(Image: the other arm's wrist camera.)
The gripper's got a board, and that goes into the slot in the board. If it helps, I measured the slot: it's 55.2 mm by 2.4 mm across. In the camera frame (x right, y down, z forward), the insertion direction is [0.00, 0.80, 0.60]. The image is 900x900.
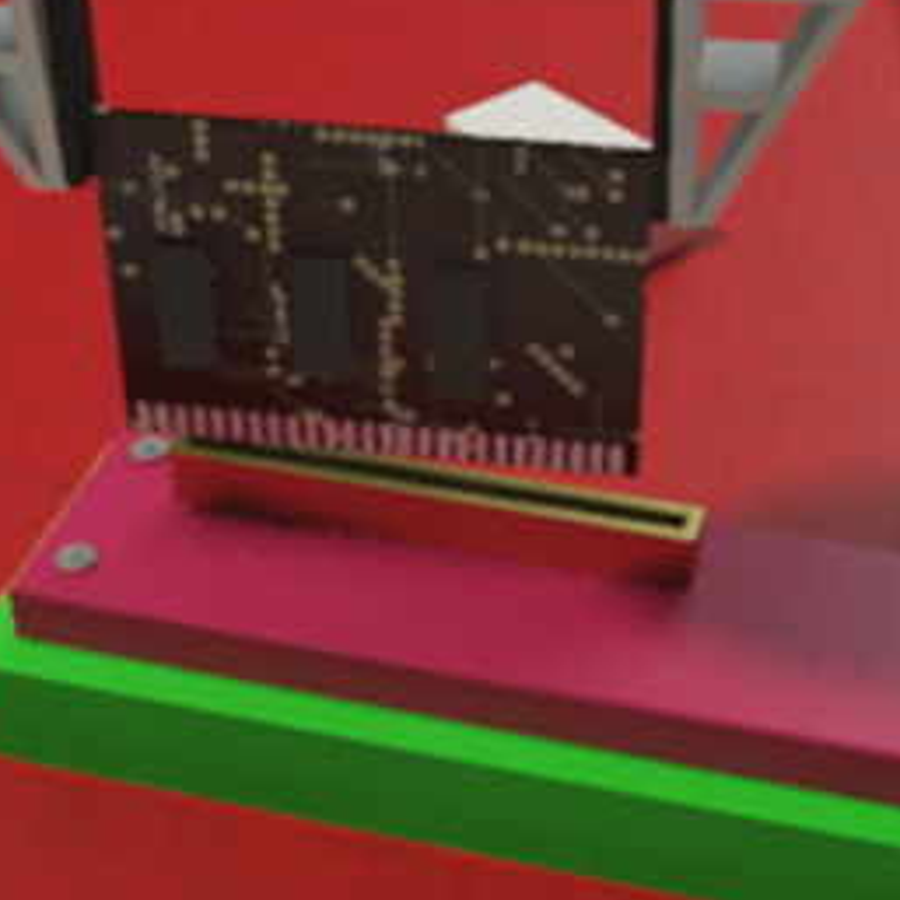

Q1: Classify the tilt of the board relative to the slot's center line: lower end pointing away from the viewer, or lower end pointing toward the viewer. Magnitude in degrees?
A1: 1° away
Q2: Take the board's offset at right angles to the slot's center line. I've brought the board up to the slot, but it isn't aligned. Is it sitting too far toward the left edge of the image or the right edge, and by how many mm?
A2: The left edge, 5.1 mm
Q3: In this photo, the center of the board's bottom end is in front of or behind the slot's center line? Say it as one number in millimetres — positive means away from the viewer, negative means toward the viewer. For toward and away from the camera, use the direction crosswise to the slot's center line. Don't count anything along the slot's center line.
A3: -0.2
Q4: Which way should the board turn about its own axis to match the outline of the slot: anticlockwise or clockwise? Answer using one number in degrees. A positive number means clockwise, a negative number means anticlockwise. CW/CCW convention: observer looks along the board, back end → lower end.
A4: 7
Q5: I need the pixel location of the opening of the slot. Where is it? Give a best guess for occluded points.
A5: [430, 479]
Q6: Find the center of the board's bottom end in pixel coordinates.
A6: [381, 450]
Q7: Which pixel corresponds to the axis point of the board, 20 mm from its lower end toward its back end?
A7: [374, 291]
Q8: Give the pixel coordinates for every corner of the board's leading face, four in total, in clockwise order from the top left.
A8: [139, 423], [632, 468], [631, 478], [135, 432]
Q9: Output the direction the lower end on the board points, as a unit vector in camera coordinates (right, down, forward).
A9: [0.00, 0.79, 0.61]
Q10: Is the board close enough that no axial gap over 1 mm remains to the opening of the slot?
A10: no
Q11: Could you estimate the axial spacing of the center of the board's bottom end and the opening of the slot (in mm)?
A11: 4.1
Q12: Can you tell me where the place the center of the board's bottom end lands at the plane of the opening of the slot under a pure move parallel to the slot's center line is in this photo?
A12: [382, 481]
